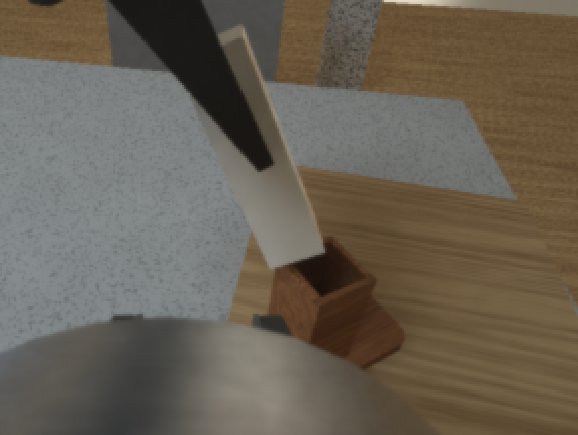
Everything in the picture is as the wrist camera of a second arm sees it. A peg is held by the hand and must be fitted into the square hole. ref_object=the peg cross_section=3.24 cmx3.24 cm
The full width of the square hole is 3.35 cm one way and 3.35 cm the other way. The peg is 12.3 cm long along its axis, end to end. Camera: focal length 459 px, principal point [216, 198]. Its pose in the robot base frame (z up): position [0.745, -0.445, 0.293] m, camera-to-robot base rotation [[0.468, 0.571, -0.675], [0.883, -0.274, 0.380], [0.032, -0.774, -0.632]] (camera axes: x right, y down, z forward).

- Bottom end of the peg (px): [294, 244]
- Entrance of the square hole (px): [326, 267]
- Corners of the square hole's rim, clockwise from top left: [286, 258], [330, 240], [366, 277], [321, 297]
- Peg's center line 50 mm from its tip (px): [264, 173]
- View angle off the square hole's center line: 45°
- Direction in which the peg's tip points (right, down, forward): [0.40, 0.81, 0.44]
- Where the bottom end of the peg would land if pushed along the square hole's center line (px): [291, 259]
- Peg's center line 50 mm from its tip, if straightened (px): [307, 175]
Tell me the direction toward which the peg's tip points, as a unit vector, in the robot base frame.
[0.35, 0.29, -0.89]
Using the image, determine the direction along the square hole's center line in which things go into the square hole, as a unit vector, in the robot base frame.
[0.00, 0.00, -1.00]
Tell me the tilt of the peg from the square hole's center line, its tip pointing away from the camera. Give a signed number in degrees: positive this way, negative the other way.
-2
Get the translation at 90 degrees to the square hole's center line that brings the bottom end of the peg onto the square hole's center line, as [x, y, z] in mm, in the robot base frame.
[14.7, 14.8, 0.0]
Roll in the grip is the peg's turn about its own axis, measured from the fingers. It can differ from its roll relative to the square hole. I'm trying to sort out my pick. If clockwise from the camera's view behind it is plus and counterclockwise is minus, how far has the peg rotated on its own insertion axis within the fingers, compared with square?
7°
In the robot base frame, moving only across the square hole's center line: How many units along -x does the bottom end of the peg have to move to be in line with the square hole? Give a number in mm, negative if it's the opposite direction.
-15
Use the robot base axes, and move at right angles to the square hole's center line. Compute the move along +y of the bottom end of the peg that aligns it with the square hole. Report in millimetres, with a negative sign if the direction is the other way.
15
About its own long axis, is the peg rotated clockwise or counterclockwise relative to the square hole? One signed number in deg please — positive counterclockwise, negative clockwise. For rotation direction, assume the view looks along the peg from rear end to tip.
-28
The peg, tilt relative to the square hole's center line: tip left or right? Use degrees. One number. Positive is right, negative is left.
27
